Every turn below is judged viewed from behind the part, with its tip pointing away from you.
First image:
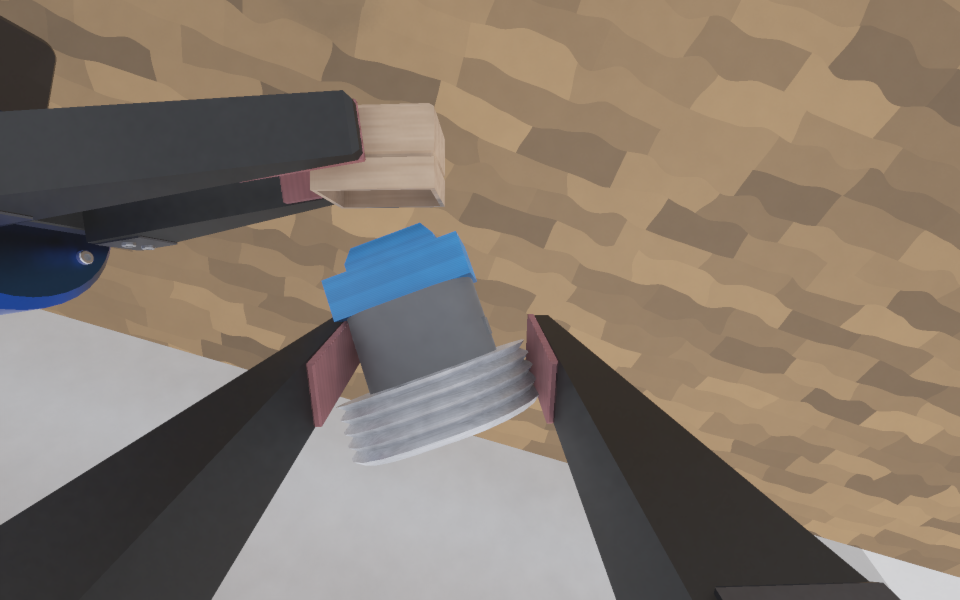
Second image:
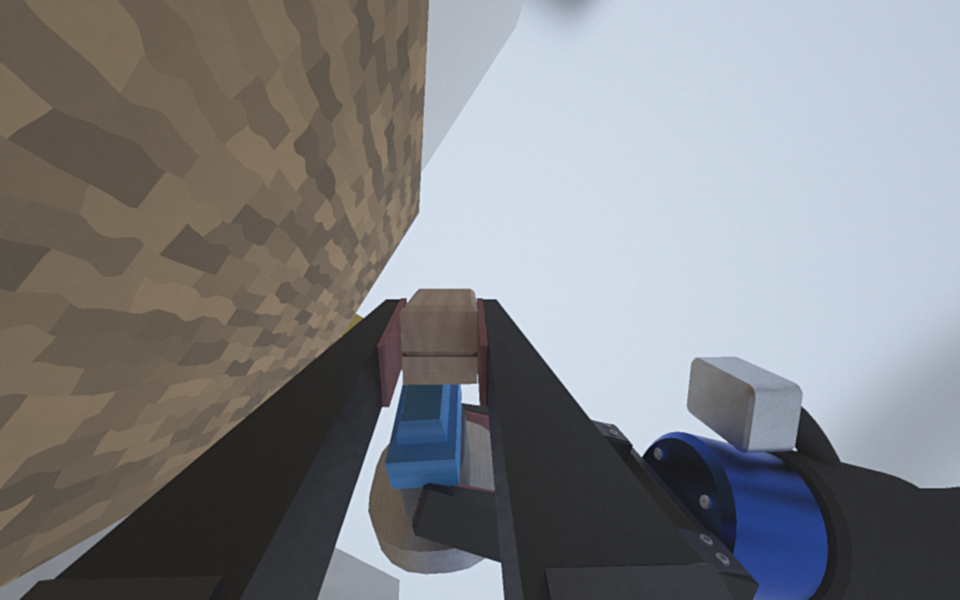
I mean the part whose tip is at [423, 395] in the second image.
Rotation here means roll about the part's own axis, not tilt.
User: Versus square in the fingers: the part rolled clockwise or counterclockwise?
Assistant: Counterclockwise
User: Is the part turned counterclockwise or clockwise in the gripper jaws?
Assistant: Counterclockwise
